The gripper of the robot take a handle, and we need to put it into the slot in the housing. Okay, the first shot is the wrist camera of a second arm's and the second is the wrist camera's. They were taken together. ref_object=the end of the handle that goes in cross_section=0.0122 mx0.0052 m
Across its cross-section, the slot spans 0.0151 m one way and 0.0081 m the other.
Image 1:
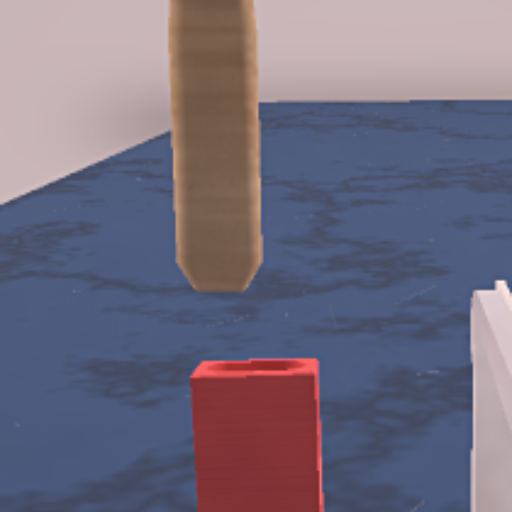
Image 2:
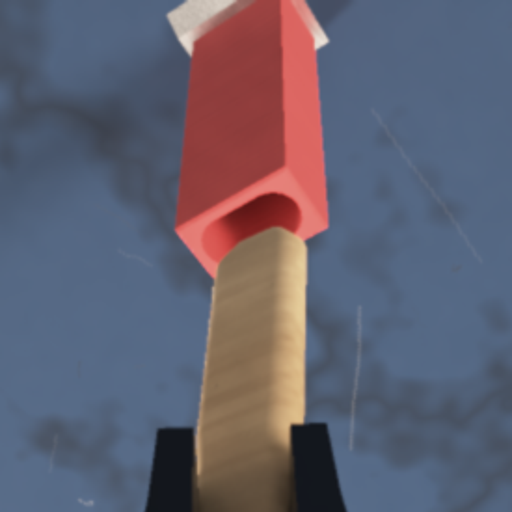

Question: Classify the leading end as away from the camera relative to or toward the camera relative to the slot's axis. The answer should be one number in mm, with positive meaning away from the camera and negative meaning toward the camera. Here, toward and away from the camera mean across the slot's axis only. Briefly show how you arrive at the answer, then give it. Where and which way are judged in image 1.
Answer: Image 1: leading end at [220, 289], slot at [256, 366]
Image 2: leading end at [261, 244], slot at [251, 229]
Let g be the gap along the axis, d the offset away from image 1's camera, and s the offset to the right in image 1
s ≈ -4.6 mm
In image 1 it looks 11.2 mm out along the axis: 0.98 g + 0.18 d = 11.2
In image 2 it looks 1.3 mm across the axis (right is positive): 0.64 d - 0.77 s = 1.3
Solving: g = 12.1 mm, d = -3.5 mm
Answer: -3.5
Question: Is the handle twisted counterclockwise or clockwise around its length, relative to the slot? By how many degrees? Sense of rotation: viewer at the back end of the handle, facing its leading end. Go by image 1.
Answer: 4° clockwise
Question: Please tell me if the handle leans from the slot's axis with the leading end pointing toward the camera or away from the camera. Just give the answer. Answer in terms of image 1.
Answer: Away
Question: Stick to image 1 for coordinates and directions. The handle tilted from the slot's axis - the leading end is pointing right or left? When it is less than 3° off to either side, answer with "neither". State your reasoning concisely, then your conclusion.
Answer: Leading end at [220, 289]
30 mm back along its center line: [214, 74]
If it were straight, that would be at [209, 74]
The difference has a component of 4.7 px right
At about 7.32 px/mm, that's 4.7 / 7.32 = 0.6 mm
Its back end leans asin(0.6 / 30) = 1° that way, so its leading end points left
Answer: neither
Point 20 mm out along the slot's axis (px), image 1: [250, 232]
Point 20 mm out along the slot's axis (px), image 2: [250, 317]
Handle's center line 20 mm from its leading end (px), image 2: [255, 340]
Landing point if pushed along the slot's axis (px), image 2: [261, 193]
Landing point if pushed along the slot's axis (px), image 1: [224, 371]
